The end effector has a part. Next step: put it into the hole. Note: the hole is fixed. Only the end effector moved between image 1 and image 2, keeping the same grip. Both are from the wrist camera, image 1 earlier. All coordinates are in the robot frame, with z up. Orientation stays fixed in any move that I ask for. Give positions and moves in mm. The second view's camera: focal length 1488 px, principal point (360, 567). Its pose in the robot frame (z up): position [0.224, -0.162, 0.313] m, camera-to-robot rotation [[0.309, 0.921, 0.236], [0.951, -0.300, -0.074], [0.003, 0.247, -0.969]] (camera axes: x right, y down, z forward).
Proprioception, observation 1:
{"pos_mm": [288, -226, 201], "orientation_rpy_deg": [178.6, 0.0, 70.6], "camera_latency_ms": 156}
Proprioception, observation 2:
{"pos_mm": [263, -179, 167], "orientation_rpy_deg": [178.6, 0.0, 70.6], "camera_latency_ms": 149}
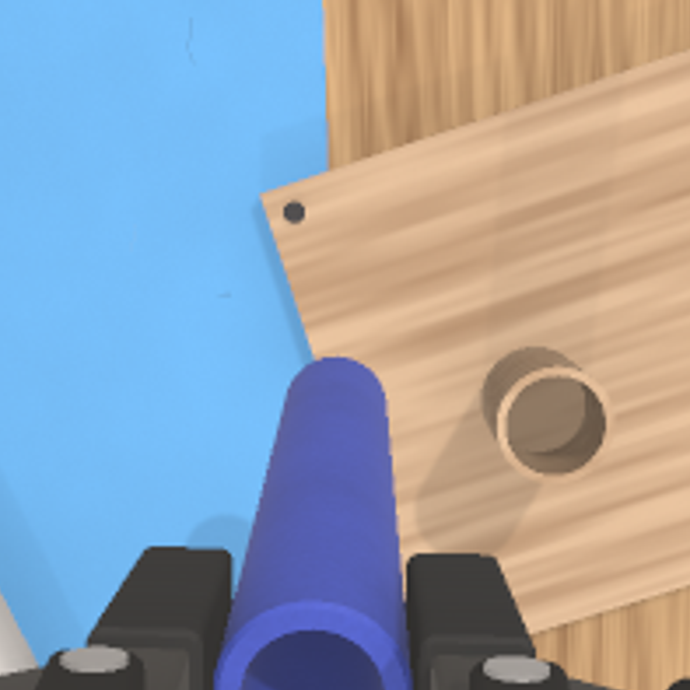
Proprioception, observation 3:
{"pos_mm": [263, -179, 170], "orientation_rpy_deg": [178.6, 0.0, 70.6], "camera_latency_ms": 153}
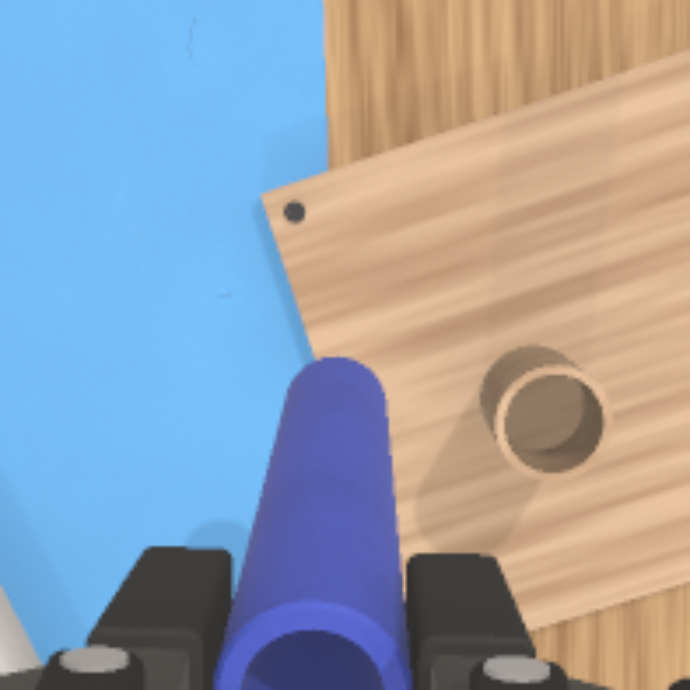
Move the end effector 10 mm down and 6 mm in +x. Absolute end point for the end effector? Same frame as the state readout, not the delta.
[269, -179, 160]

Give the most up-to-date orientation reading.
[178.6, 0.0, 70.6]

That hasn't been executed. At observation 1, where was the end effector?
[288, -226, 201]
